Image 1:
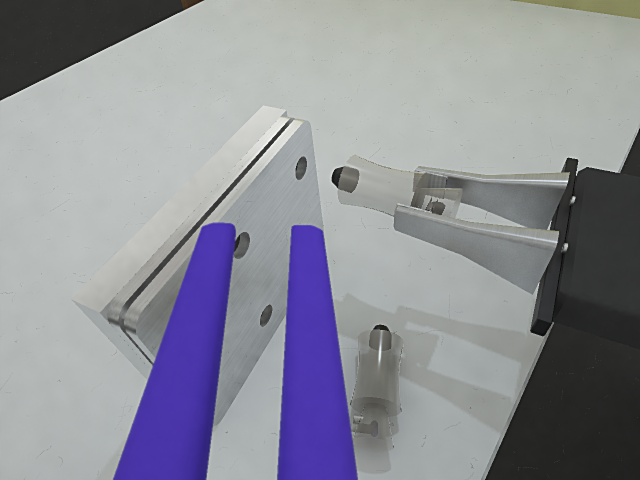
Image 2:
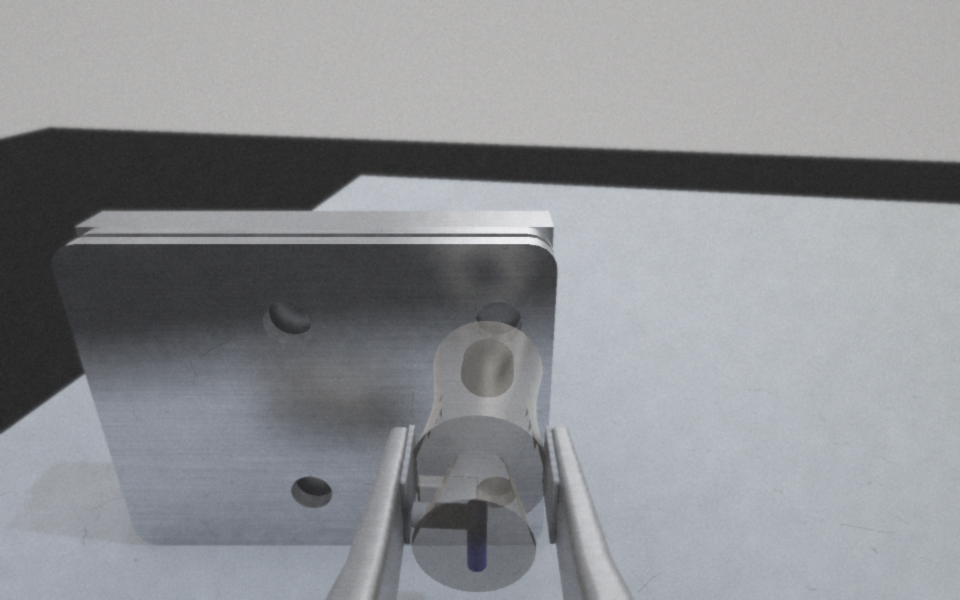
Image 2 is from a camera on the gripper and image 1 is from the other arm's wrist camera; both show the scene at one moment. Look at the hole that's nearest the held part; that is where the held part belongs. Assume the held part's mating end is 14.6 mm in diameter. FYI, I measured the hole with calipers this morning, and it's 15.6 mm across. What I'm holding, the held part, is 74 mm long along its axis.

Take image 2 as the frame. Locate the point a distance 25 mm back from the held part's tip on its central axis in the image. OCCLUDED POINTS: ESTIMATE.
(485, 400)
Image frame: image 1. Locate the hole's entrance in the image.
(301, 168)
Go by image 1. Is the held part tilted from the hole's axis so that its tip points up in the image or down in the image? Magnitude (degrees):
2° up
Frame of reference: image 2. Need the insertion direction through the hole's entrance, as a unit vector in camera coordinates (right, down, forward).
[0.00, -0.43, 0.90]
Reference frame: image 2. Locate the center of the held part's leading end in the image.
(489, 352)
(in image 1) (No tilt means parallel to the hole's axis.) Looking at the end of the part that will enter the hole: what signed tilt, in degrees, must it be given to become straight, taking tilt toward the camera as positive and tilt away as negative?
3°
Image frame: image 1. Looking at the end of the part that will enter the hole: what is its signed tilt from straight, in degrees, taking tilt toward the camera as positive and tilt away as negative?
-3°
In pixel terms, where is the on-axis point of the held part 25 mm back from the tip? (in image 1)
(372, 186)
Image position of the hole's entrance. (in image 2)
(498, 323)
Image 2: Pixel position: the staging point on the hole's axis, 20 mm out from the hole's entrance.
(500, 353)
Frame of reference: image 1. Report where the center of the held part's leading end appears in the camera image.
(335, 175)
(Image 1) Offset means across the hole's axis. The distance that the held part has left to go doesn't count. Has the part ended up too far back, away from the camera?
No
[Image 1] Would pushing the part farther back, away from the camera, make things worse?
No
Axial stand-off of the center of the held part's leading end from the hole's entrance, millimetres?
25.9 mm
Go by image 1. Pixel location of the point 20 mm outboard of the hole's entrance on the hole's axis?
(329, 175)
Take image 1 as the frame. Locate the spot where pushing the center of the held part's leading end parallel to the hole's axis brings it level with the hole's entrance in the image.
(297, 166)
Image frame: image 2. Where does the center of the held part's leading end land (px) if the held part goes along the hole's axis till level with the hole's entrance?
(488, 312)
